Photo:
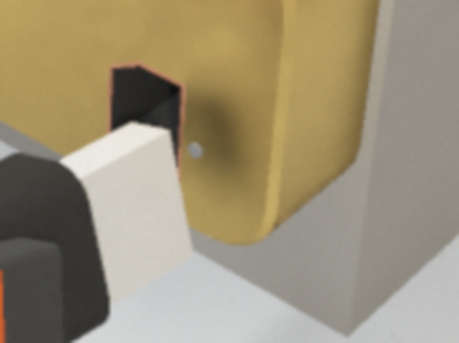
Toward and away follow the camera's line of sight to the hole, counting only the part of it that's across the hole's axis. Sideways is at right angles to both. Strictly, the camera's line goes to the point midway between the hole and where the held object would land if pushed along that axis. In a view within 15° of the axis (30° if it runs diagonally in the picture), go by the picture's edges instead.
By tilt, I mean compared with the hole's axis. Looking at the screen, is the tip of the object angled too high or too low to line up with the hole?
Too low

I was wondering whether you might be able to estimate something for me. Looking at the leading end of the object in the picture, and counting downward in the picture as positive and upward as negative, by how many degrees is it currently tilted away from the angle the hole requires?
+5.9°

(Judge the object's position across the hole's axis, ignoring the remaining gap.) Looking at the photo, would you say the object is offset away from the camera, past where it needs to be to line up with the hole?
No

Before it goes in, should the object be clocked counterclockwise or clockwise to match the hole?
clockwise

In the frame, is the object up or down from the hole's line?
It's down from the line in the frame.

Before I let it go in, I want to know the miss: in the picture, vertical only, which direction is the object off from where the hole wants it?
Down

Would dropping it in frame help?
No
